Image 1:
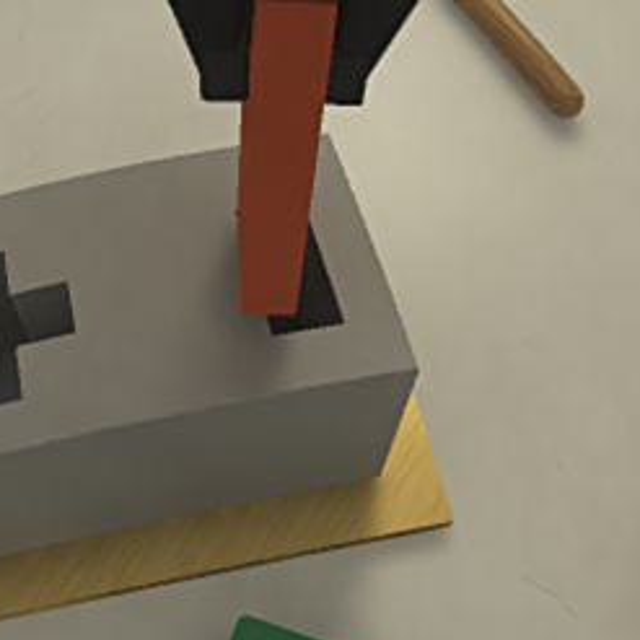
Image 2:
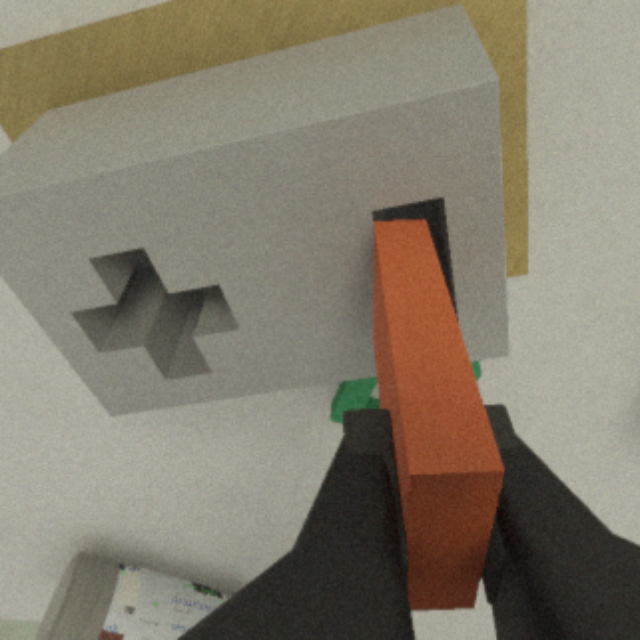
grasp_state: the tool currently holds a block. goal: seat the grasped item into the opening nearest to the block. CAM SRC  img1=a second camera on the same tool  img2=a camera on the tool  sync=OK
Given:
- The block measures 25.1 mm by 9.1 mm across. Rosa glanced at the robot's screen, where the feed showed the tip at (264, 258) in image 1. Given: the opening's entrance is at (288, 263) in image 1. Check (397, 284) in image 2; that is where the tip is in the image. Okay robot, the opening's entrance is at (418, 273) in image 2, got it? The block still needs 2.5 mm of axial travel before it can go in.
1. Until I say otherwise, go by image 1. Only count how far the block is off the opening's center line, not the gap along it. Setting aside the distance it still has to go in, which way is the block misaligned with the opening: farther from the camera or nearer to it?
Nearer
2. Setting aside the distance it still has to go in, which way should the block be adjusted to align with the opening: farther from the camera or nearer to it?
Farther
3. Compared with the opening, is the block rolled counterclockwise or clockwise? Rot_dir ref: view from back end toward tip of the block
Clockwise
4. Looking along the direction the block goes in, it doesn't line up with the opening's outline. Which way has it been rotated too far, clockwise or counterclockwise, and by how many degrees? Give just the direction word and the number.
clockwise 11.5
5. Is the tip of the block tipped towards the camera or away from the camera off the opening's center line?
Towards
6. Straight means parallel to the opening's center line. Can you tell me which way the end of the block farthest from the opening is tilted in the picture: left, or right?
Right
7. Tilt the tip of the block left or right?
Right
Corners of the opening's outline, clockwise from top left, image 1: (234, 209), (302, 199), (345, 324), (272, 336)
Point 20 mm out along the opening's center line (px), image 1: (292, 189)
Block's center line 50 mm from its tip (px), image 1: (285, 12)
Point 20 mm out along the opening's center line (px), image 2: (426, 341)
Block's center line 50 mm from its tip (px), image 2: (434, 488)
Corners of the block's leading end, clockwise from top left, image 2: (373, 221), (425, 219), (418, 339), (373, 340)
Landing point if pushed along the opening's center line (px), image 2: (396, 277)
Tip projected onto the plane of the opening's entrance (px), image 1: (264, 267)
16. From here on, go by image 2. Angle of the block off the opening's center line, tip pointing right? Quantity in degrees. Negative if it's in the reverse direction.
-3.4
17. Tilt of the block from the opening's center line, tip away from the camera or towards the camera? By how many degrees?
Away, 5.2 degrees
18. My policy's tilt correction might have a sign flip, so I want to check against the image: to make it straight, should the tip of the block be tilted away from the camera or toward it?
The tip should be tilted toward the camera.
